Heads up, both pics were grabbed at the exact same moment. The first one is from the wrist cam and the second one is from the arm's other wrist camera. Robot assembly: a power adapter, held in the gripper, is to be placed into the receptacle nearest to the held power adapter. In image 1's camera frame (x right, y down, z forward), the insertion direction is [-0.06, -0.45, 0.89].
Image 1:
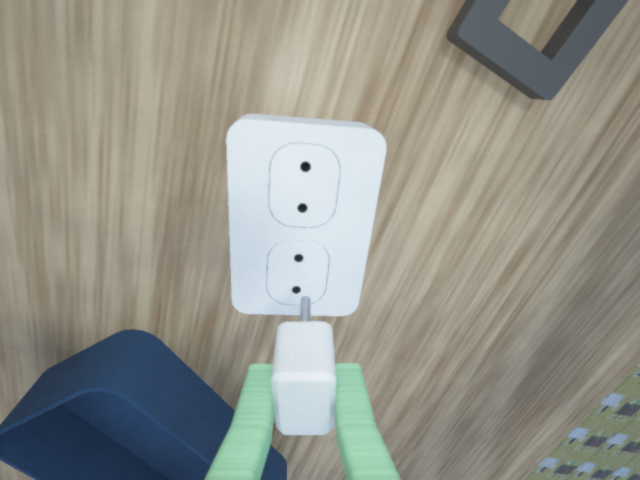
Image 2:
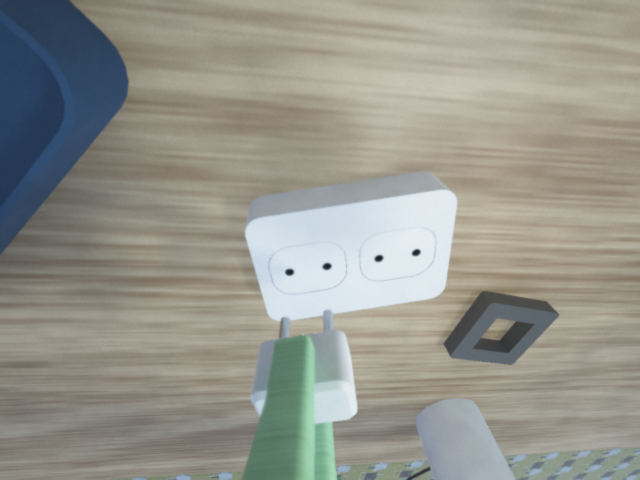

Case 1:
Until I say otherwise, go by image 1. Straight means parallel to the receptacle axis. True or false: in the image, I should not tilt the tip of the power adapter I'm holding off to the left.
False
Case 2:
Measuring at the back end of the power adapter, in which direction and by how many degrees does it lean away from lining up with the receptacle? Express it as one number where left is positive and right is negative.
+4°
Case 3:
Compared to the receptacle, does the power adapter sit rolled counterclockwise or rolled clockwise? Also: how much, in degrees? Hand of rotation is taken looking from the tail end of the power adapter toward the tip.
Counterclockwise, 5°
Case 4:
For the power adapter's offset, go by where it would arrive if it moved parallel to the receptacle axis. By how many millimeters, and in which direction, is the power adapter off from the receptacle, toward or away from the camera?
3.9 mm away from the camera
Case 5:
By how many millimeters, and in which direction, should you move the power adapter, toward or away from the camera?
3.9 mm toward the camera
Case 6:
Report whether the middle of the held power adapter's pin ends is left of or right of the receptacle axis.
Right
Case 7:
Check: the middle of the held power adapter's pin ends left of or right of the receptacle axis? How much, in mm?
Right, 2.8 mm
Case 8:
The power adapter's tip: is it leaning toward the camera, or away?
toward
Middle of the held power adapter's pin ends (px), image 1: (306, 315)
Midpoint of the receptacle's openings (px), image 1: (297, 274)
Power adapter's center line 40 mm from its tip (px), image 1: (304, 400)
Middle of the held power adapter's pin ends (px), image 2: (306, 315)
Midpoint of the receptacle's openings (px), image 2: (308, 269)
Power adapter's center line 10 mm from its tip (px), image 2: (306, 333)
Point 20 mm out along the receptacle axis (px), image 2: (311, 296)
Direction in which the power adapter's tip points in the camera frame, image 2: [0.00, -0.52, 0.86]
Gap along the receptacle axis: 27.8 mm
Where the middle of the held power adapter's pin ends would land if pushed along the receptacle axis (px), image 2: (302, 275)
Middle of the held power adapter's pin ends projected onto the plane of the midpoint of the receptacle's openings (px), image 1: (303, 280)
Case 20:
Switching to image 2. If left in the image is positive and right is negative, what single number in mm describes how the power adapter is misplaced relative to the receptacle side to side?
+3.3 mm
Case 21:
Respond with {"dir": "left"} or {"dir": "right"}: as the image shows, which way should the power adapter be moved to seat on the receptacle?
{"dir": "right"}
